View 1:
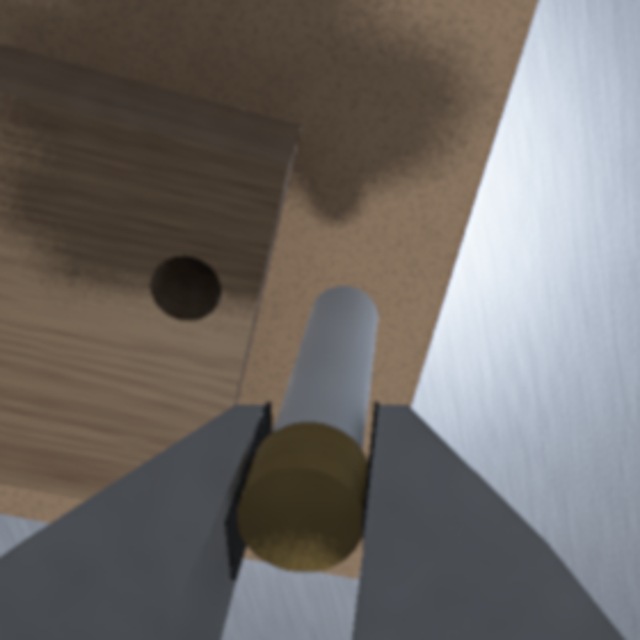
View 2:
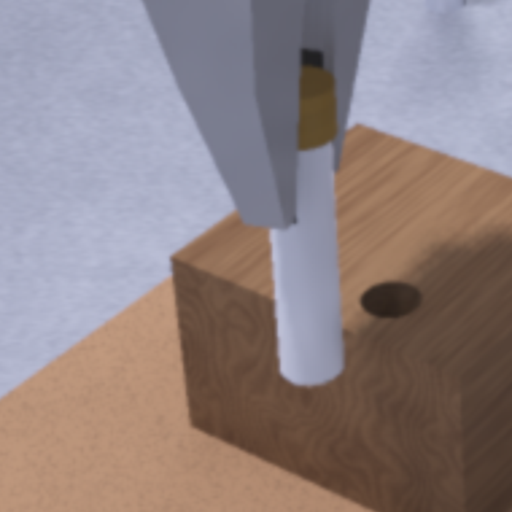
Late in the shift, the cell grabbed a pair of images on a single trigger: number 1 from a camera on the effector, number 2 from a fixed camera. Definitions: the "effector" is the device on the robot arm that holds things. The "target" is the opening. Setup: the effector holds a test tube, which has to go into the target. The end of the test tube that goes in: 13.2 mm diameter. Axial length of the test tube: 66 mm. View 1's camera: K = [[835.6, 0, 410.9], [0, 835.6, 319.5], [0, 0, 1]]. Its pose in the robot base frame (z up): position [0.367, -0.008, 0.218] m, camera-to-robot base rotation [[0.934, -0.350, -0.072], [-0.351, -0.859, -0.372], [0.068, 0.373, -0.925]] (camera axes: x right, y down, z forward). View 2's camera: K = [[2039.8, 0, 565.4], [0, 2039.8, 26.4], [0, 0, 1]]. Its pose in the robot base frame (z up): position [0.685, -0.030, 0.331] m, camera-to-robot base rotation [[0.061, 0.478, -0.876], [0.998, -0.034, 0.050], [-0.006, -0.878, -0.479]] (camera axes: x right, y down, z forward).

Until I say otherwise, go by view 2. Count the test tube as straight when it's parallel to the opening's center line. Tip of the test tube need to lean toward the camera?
No

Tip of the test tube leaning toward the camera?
Yes

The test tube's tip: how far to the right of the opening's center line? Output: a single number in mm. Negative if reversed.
-17.7

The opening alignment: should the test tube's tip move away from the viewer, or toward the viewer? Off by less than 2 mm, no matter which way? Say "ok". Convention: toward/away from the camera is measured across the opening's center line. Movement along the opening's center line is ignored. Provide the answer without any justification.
Away

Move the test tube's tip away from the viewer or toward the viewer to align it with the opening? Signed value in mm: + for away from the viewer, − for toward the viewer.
25.6

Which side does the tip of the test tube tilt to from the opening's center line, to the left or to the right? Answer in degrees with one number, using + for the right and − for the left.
-1

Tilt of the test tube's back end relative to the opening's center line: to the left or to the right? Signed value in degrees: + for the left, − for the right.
-1
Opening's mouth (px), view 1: (186, 288)
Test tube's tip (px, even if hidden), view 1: (344, 315)
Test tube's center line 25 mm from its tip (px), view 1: (332, 372)
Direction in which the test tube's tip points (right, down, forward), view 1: [0.01, -0.39, 0.92]
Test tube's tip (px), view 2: (312, 369)
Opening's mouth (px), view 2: (391, 299)
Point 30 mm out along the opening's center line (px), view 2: (384, 185)
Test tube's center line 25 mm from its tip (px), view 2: (306, 265)
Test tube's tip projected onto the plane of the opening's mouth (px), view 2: (313, 379)
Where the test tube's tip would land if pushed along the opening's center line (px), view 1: (344, 310)
